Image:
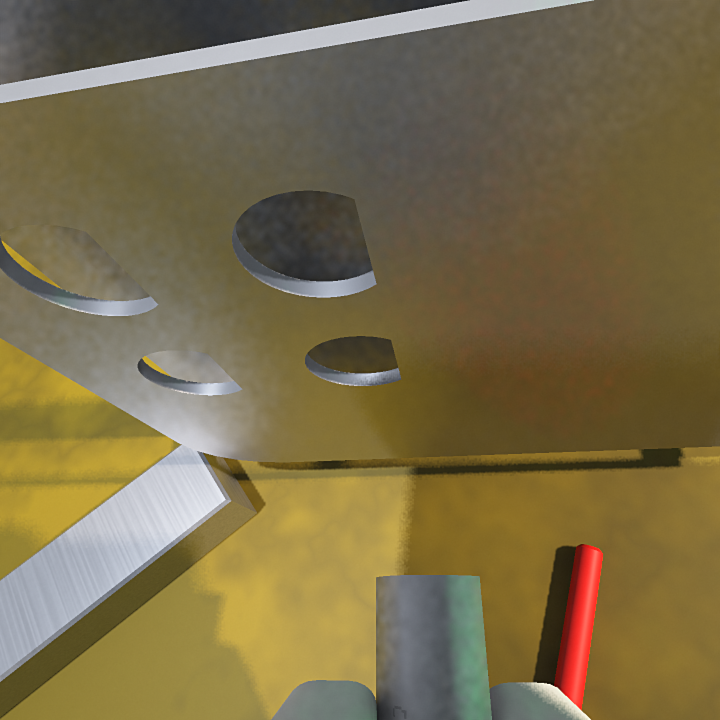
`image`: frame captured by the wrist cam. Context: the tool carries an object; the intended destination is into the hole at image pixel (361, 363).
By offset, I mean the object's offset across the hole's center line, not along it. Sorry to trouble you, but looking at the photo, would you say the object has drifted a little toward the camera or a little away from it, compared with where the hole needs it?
away

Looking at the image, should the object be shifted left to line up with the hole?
Yes

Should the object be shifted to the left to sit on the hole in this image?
Yes

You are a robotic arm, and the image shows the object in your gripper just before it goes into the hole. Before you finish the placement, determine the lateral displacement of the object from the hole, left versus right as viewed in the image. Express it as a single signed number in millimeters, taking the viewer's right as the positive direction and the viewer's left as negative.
+7 mm
